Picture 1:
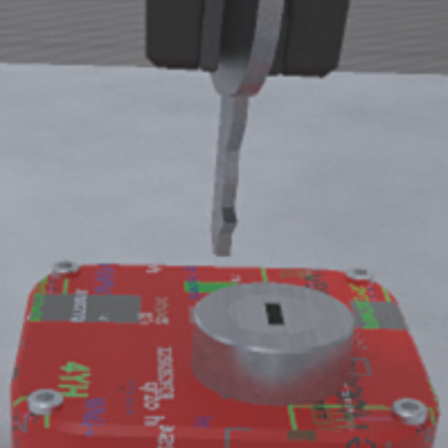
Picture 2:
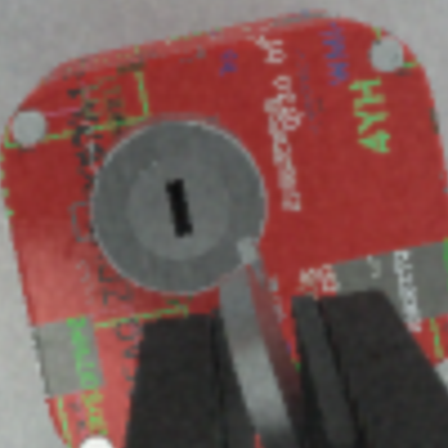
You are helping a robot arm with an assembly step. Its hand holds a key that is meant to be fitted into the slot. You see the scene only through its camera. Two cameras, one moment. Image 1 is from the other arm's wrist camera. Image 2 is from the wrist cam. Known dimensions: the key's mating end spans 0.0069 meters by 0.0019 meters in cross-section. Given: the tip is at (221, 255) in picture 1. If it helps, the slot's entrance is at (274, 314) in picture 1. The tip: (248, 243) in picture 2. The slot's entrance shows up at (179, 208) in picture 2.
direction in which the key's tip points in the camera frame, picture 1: [-0.05, 0.93, 0.36]

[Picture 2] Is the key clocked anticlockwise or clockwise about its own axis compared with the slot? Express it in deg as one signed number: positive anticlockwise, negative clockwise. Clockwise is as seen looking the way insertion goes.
10
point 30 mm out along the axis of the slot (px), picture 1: (297, 90)

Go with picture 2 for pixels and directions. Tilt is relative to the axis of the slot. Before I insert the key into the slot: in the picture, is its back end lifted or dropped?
Dropped

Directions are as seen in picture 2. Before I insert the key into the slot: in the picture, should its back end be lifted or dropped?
Lifted
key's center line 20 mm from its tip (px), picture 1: (234, 101)

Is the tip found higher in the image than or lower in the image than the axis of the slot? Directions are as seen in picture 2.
lower
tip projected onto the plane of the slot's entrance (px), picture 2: (244, 231)
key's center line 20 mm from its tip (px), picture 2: (267, 332)
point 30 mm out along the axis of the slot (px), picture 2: (186, 272)

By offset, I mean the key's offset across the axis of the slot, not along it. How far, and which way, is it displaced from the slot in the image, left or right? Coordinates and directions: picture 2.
8.2 mm right

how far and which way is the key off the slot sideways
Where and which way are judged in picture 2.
8.2 mm right
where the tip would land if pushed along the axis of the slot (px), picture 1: (218, 299)
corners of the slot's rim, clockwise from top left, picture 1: (264, 303), (280, 303), (285, 325), (268, 325)
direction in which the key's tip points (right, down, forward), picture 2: [-0.06, -0.27, 0.96]

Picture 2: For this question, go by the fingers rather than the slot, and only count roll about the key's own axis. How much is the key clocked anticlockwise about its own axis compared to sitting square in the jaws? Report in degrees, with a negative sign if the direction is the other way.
14
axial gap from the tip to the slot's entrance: 6.6 mm

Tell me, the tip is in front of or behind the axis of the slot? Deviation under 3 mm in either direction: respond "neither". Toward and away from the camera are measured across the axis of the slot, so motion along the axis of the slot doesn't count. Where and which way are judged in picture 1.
behind

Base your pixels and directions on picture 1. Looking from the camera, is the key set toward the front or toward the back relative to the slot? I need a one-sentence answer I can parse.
It is set toward the back.
